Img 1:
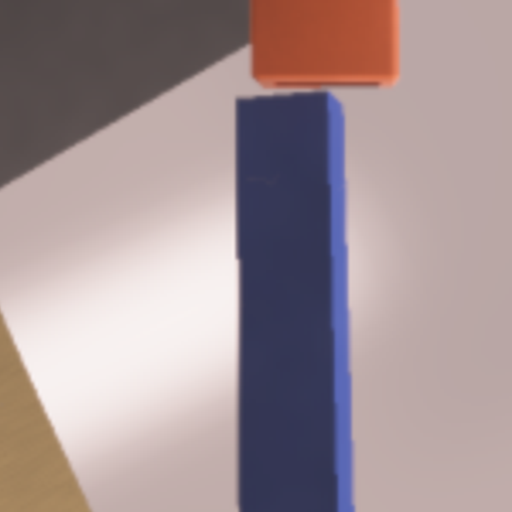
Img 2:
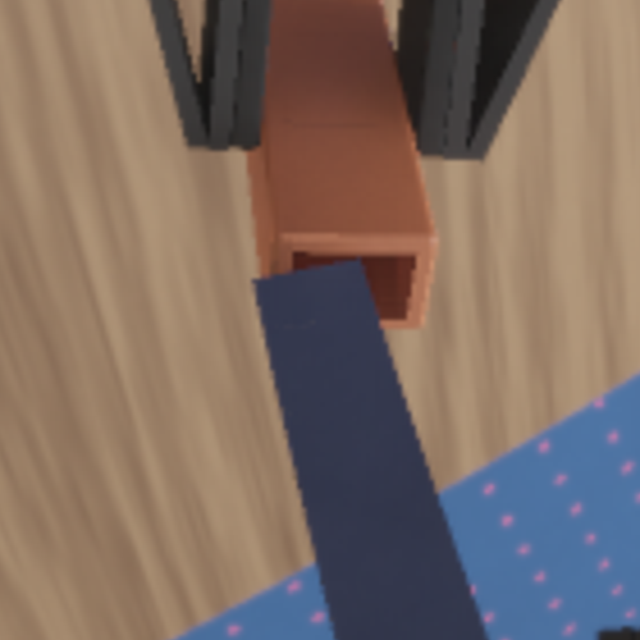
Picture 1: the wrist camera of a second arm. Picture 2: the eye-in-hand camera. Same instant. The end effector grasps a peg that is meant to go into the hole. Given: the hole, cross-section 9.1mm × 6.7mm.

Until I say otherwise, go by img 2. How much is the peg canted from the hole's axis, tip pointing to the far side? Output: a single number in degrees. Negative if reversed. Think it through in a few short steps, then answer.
If it were straight, the peg would be seen about 44° from end-on
It's seen about 33° from end-on
Its back end leans 44 - 33 = 11° to the near side, so its tip points to the far side
So: 11
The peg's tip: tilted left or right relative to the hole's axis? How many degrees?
left, 4°
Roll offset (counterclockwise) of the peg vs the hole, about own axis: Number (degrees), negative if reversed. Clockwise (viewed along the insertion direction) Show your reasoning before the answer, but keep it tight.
Across its tip, its midline runs from (258, 310) to (365, 290)
Matched to the hole, that would run from (257, 300) to (365, 300)
So it's rolled about 13° counterclockwise
So: 13
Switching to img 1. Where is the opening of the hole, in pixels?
(326, 84)
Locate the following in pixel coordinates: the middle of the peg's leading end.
(290, 102)
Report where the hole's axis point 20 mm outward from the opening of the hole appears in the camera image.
(327, 323)
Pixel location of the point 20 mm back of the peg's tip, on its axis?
(294, 341)
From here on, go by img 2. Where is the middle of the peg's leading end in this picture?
(311, 300)
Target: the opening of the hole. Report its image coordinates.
(351, 286)
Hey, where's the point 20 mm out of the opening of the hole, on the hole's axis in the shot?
(387, 487)
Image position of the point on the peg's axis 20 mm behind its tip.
(356, 460)
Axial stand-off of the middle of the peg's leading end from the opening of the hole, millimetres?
1.5 mm
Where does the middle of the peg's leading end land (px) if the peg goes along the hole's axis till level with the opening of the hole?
(309, 287)
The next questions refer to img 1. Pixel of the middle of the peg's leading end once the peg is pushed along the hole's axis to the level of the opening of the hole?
(290, 84)
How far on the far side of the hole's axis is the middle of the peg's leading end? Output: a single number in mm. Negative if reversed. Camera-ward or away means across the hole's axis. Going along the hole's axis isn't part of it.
0.2
